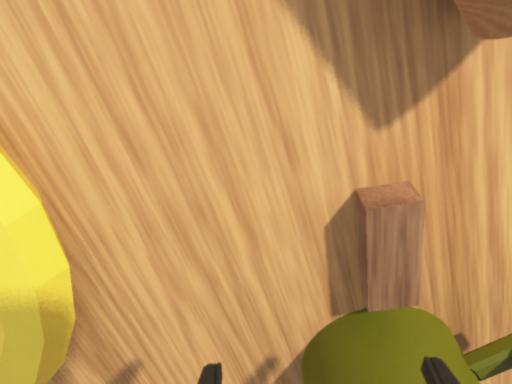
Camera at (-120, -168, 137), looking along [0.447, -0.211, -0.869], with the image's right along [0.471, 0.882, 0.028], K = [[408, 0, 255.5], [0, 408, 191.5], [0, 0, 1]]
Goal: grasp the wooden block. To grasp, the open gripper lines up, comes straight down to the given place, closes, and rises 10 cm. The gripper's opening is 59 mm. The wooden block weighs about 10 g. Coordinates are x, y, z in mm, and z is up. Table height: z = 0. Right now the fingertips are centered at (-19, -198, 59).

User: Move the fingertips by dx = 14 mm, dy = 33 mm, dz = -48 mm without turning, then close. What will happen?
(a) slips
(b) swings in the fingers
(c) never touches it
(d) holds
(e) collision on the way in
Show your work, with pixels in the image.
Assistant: Open fingertips: (318, 254) and (466, 251)
Their height above the table: 10 mm
Way in: clear.
The fingers overlap it by 5 mm from their tips.
Width at the pads: 21 mm
Once gripped, the pads press on it about 5° from head-on.
Weight: about 10 g
Center of mass: (388, 248), 0 mm horizontally from the middle of where it's gripped
The pads can hold that.
Answer: d
